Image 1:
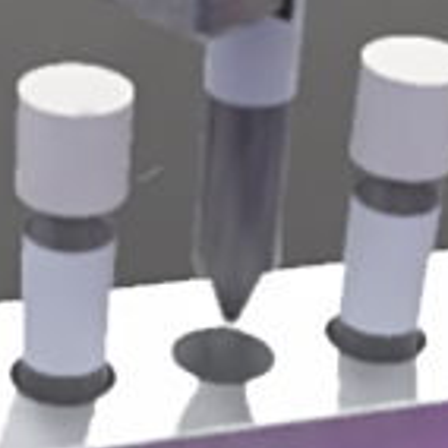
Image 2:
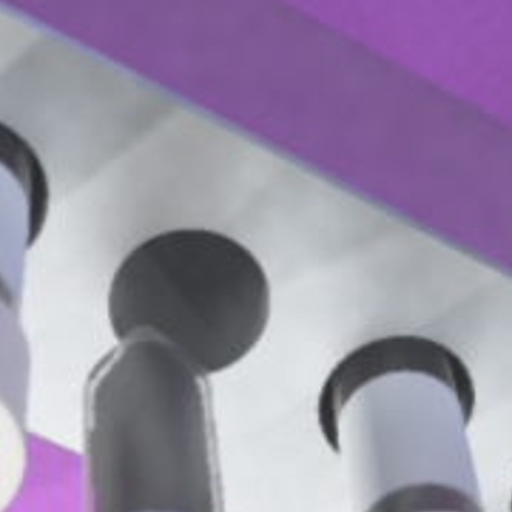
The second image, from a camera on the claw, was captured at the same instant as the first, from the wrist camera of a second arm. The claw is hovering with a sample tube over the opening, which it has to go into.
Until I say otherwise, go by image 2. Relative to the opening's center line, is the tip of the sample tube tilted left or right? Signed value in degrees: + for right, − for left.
-1

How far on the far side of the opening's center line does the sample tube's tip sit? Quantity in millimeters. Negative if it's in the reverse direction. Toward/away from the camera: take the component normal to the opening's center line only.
2

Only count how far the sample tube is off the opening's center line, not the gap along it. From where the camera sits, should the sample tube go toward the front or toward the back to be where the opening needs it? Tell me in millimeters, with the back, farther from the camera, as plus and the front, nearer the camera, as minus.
-2 mm

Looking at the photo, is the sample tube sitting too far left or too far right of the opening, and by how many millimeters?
Too far left, 3 mm
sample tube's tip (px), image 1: (230, 325)
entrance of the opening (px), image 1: (223, 354)
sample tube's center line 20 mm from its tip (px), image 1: (244, 155)
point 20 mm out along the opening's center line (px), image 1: (240, 181)
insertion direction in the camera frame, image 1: [-0.05, 0.82, 0.56]
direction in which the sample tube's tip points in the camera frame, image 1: [-0.04, 0.81, 0.58]
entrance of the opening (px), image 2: (189, 305)
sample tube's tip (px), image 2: (143, 340)
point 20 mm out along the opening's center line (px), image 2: (196, 464)
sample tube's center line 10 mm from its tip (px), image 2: (148, 416)
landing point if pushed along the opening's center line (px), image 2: (143, 331)
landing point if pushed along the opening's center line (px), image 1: (229, 335)

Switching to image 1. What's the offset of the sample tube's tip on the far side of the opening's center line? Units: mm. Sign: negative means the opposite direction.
4

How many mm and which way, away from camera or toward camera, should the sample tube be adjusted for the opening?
4 mm toward the camera.
